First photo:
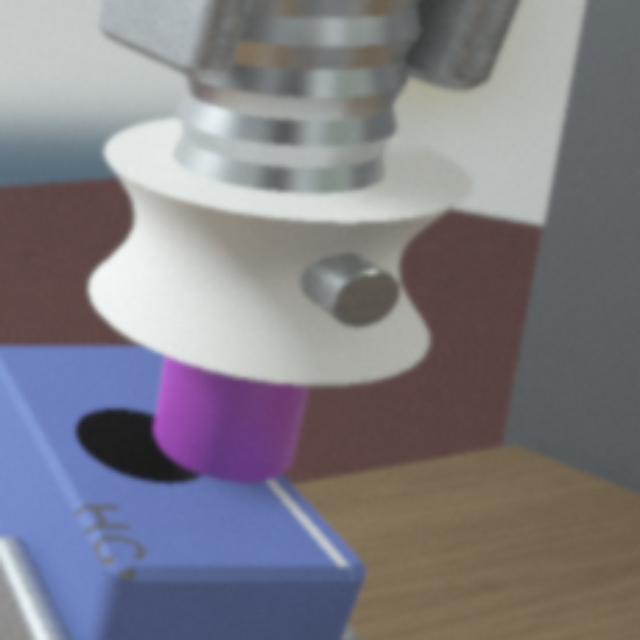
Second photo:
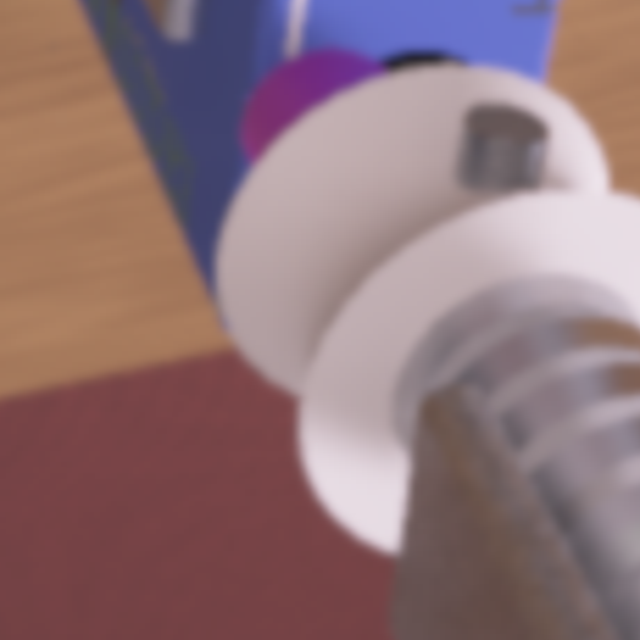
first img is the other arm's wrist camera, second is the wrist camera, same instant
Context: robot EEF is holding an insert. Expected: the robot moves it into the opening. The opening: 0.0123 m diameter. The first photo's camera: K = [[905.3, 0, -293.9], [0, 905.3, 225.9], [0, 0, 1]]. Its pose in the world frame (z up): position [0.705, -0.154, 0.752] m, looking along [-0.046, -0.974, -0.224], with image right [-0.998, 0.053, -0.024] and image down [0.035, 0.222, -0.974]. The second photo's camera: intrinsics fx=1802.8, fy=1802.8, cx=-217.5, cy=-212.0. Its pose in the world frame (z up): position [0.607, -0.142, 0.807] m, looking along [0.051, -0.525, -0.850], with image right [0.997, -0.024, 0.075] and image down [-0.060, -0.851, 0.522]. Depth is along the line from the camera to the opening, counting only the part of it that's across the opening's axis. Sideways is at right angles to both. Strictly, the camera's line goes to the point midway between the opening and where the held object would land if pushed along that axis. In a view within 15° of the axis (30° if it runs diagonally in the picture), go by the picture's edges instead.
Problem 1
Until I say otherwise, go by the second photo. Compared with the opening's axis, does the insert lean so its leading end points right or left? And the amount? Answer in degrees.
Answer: Left, 3°
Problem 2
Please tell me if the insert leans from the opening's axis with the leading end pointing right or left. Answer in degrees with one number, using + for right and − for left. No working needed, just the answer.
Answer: -3
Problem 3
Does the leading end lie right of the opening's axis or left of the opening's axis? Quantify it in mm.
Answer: Left, 5 mm
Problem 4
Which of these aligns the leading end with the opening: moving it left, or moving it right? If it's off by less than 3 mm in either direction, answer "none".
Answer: Right
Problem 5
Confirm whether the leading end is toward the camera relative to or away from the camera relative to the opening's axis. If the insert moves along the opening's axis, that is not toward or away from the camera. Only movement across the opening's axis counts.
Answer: Toward
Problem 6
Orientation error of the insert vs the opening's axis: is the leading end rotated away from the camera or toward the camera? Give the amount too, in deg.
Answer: Toward, 2°
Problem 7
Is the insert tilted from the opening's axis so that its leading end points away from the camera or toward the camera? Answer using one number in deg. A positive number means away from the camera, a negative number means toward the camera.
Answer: -2
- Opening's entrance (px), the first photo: (140, 443)
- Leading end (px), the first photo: (220, 445)
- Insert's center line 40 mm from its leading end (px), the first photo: (297, 36)
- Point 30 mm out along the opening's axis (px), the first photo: (206, 156)
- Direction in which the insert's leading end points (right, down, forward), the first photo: [0.07, 0.92, 0.39]
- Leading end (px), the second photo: (317, 115)
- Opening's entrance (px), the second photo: (410, 122)
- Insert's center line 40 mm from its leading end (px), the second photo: (621, 519)
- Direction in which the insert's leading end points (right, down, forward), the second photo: [-0.12, -0.36, 0.92]
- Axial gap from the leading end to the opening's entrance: 1 mm
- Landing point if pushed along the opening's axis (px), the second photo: (315, 112)
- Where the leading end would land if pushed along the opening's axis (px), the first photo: (219, 450)
